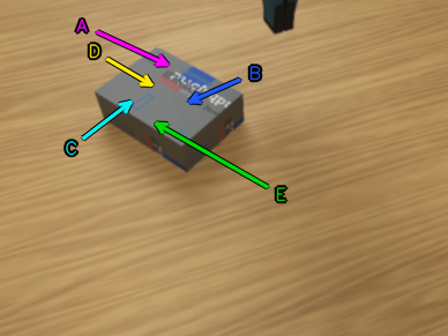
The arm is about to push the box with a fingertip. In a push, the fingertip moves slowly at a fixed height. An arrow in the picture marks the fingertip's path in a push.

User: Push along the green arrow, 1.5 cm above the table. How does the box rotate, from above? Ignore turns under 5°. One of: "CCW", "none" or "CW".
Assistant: CW

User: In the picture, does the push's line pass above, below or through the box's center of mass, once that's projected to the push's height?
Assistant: Below it

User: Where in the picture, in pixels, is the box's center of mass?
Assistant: (171, 106)

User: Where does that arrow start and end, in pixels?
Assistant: From (267, 186) to (156, 123)
